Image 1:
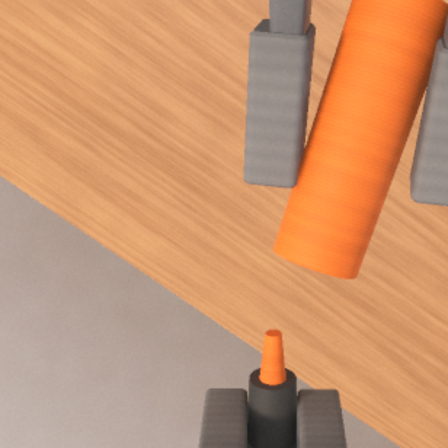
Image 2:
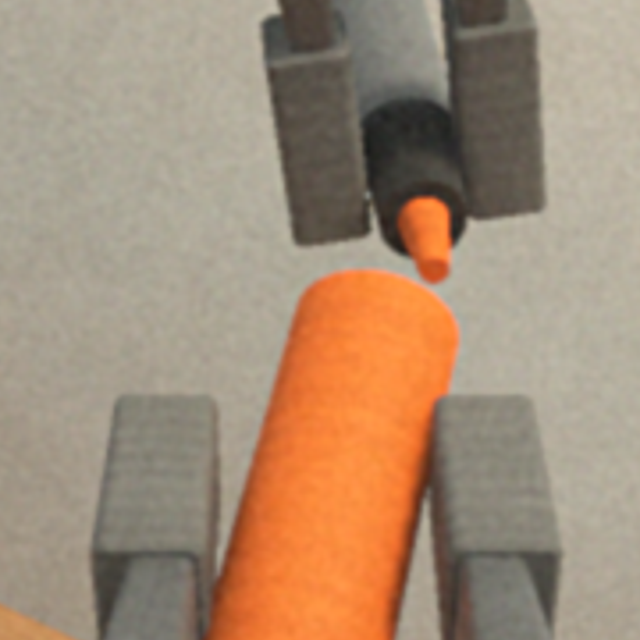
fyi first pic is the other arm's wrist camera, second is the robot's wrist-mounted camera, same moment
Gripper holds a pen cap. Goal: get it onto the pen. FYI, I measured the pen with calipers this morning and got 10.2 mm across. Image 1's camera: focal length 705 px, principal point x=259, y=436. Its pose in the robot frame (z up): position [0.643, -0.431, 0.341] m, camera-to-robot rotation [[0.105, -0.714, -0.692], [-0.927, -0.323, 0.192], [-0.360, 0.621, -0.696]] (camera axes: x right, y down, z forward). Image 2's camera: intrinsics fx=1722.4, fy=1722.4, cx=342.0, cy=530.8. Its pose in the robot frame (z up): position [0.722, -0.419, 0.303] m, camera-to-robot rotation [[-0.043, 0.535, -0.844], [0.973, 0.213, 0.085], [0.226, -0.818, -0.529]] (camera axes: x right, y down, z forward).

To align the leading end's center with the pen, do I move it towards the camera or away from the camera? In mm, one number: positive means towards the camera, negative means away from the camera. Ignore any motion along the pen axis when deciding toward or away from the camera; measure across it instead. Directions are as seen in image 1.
-4
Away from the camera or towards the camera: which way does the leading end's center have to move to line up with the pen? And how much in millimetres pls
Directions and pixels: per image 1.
4 mm away
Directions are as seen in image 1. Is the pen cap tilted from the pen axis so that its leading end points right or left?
Left
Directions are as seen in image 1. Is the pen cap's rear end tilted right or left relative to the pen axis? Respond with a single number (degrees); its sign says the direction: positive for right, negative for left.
17
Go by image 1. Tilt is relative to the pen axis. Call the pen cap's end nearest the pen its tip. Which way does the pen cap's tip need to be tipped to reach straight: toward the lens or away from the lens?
Away from the lens, by 14°.
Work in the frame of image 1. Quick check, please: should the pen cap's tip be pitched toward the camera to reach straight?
No
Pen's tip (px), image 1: x=273, y=333
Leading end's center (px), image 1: x=314, y=264
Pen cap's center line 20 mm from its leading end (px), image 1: x=356, y=140
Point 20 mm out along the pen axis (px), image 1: x=275, y=225
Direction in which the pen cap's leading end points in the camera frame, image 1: [-0.30, 0.88, 0.37]
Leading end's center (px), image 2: x=376, y=326
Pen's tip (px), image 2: x=434, y=270
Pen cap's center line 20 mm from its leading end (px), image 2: x=331, y=506
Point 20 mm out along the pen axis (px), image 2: x=462, y=390
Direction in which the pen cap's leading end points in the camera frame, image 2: [0.20, -0.80, 0.57]
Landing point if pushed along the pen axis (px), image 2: x=361, y=239
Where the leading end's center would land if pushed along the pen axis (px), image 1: x=310, y=345
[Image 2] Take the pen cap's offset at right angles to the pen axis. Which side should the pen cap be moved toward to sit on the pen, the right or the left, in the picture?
right
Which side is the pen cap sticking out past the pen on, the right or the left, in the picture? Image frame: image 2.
left
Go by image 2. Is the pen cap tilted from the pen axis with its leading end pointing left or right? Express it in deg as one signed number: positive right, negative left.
18
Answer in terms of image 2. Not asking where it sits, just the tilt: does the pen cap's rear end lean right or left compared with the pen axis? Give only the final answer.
Left
